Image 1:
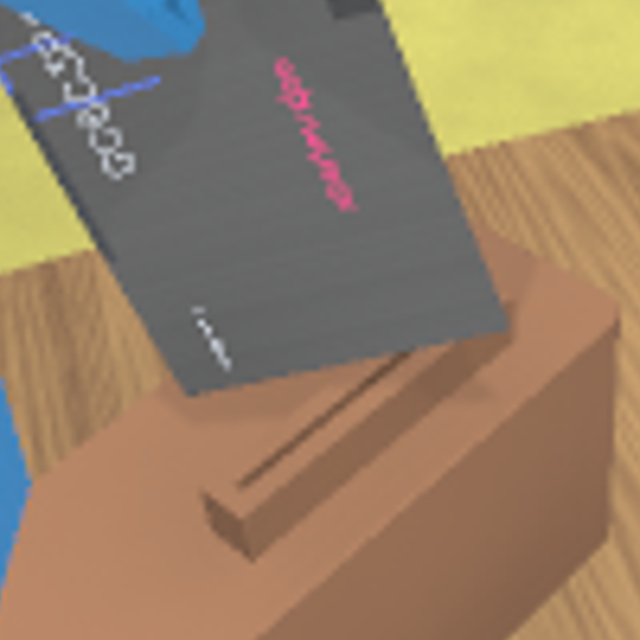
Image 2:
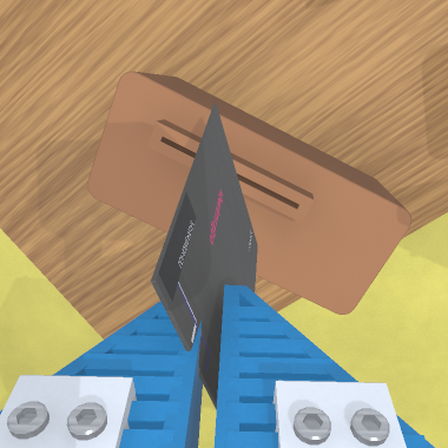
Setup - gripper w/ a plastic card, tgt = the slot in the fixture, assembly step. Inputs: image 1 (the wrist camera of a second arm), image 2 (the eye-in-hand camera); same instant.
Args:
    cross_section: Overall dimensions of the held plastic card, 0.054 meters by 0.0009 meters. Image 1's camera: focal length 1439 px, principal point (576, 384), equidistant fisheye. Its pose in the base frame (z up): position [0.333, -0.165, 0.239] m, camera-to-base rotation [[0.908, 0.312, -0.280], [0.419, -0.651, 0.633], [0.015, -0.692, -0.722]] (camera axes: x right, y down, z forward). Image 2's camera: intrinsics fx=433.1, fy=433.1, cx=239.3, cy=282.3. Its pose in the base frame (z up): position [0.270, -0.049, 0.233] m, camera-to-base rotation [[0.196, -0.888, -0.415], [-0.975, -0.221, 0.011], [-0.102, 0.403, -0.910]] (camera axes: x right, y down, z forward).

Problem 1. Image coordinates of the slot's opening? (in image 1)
(364, 386)

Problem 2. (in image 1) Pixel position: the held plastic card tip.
(342, 363)

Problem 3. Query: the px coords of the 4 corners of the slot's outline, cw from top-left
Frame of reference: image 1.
(236, 483), (472, 294), (480, 299), (244, 489)

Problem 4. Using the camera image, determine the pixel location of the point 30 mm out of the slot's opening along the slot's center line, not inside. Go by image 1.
(346, 242)

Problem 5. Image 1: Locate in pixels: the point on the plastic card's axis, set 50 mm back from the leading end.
(211, 101)

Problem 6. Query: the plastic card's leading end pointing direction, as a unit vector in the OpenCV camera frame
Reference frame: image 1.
[0.26, 0.69, 0.67]

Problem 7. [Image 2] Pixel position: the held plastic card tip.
(238, 182)

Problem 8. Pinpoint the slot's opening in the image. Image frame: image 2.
(231, 173)

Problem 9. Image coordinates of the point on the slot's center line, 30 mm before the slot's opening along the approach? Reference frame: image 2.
(218, 190)

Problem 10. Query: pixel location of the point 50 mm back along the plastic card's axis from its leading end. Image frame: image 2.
(224, 271)

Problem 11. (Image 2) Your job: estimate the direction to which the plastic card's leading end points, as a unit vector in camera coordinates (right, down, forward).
[0.07, -0.64, 0.77]

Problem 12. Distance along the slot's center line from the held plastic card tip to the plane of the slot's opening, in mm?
8 mm

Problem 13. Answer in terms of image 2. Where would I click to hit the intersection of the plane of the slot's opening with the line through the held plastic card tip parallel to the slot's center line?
(240, 178)

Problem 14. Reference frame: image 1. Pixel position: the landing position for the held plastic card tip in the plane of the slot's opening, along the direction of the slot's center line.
(347, 399)

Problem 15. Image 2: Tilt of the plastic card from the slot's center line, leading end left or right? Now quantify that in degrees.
left, 2°

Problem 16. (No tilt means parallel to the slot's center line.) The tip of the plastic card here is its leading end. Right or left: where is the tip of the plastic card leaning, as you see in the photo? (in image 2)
left

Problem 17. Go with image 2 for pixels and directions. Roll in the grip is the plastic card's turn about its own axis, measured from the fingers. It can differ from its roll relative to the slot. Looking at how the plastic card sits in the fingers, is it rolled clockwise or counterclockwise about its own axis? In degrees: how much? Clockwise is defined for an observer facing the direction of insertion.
counterclockwise, 17°

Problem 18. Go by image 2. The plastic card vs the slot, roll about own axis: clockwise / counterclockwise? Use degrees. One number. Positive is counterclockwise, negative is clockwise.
-51

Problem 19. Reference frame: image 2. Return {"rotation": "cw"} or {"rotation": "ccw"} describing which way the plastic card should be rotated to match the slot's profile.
{"rotation": "ccw"}

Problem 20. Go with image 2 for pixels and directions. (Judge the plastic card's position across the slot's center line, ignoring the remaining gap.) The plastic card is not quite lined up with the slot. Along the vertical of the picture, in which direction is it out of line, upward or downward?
Downward

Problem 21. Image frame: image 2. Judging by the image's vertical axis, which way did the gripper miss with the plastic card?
Down

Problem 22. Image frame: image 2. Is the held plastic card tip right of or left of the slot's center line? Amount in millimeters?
right, 3 mm

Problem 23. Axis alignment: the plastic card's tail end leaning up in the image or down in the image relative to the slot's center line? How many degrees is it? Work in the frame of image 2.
down, 16°

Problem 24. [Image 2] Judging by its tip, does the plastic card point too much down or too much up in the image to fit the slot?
up

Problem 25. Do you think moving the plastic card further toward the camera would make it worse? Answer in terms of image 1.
Yes

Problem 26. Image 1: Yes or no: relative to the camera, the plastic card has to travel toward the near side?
No
